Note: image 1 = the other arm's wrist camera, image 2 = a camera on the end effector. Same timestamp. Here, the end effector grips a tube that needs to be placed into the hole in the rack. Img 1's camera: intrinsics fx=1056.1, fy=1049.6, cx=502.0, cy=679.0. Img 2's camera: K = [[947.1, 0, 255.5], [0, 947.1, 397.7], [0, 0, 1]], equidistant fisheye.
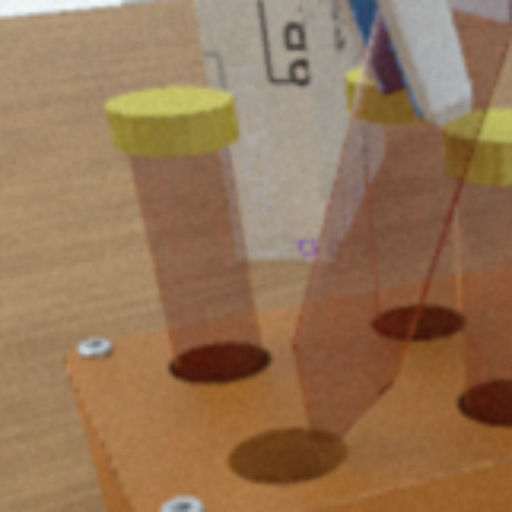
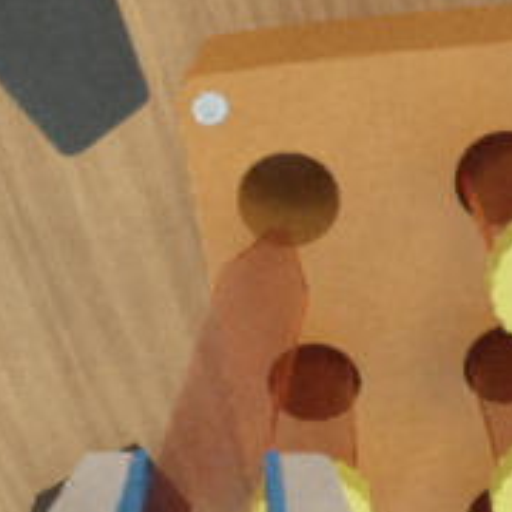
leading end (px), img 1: (322, 438)
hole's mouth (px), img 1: (288, 454)
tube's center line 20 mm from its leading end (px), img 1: (359, 312)
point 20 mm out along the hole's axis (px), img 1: (266, 318)
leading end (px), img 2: (280, 233)
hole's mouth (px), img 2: (288, 200)
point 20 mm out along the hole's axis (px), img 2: (285, 250)
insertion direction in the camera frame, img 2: [0.05, -0.55, 0.83]
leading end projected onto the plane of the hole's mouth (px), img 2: (280, 228)
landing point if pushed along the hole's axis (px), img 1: (324, 453)
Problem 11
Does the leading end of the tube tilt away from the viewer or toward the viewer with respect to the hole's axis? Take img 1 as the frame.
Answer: away
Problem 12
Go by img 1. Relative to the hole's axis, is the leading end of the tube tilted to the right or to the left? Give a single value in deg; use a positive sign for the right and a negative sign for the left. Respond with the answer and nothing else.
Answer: -20
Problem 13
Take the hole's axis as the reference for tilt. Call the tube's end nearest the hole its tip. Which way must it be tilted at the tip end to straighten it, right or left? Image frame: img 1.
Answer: right
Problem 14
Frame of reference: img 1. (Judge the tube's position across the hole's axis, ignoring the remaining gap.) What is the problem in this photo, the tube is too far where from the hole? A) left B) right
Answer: B
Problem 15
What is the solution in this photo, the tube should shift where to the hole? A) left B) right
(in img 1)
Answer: A
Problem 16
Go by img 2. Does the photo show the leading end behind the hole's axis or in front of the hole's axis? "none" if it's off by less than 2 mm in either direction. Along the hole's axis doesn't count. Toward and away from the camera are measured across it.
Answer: behind
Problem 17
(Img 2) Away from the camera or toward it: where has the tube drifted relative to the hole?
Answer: Away from it
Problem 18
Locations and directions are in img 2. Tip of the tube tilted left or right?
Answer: Right
